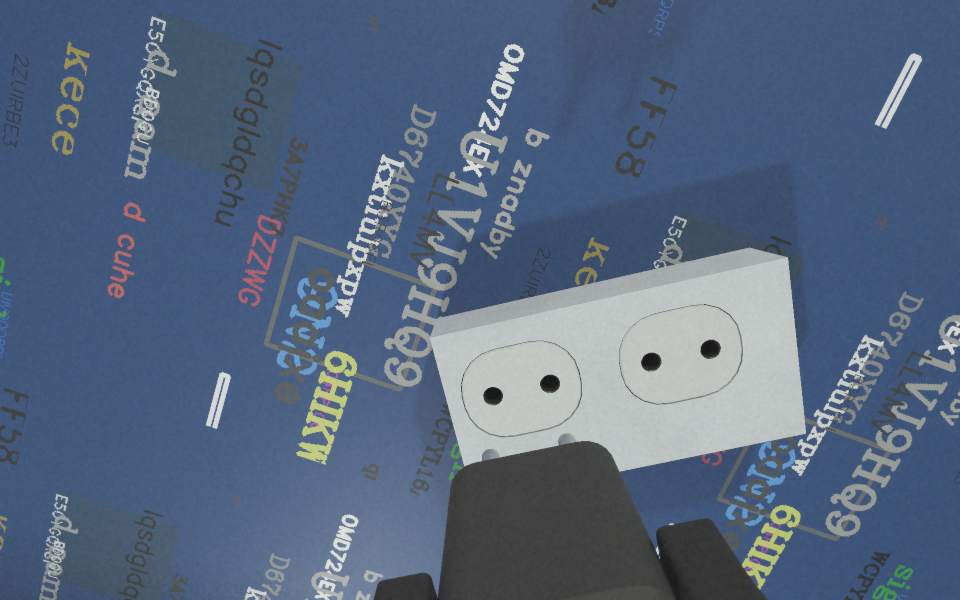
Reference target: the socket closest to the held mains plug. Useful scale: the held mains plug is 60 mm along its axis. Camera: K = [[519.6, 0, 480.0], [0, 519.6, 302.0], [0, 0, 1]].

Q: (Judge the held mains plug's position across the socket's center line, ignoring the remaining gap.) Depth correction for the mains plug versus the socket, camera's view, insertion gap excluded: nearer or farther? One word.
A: farther

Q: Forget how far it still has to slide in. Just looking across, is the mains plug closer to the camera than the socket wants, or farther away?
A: closer

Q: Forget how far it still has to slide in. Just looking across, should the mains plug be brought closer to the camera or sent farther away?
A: farther away

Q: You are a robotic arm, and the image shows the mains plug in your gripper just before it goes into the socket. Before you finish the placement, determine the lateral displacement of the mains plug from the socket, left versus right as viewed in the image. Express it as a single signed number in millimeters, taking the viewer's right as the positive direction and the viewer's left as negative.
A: -0.8 mm

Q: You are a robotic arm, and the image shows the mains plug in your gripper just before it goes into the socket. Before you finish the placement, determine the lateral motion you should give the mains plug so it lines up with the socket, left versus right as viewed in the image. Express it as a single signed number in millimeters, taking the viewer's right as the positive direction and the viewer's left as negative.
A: +0.8 mm

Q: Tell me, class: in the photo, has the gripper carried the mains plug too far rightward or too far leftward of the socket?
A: It has carried it too far leftward.
